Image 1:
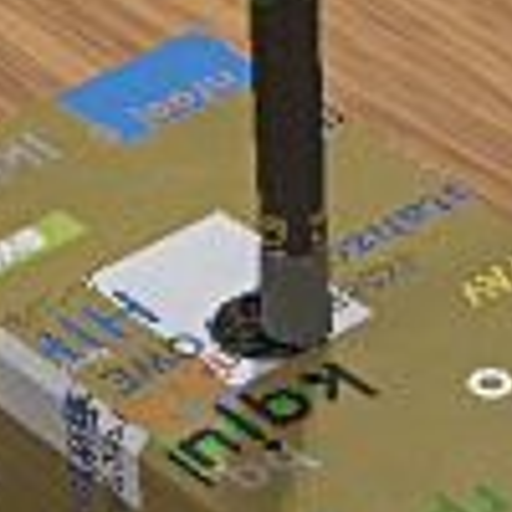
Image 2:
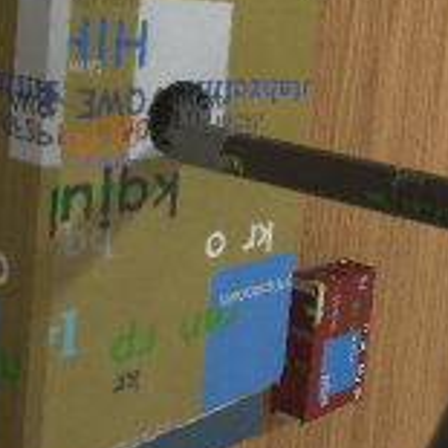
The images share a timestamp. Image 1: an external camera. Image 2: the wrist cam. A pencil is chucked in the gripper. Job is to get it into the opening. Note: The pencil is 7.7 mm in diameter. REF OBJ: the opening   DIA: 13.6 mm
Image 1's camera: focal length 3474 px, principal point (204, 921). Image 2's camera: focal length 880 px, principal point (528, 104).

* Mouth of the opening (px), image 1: (271, 324)
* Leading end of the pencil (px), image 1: (297, 329)
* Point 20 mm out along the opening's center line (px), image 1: (264, 169)
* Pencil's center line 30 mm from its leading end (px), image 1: (287, 91)
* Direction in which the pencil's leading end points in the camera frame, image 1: [0.05, 0.70, 0.71]
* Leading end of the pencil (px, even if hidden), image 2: (185, 141)
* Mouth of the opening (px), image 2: (180, 119)
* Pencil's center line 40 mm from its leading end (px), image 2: (370, 184)
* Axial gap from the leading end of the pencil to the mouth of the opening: 1.0 mm
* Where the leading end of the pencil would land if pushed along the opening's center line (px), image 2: (181, 140)
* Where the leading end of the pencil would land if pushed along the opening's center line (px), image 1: (297, 337)

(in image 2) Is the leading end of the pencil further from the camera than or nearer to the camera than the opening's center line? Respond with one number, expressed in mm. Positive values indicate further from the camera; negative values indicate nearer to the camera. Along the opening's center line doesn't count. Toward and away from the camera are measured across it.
1.4

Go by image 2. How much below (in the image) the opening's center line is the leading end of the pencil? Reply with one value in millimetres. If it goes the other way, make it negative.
3.5
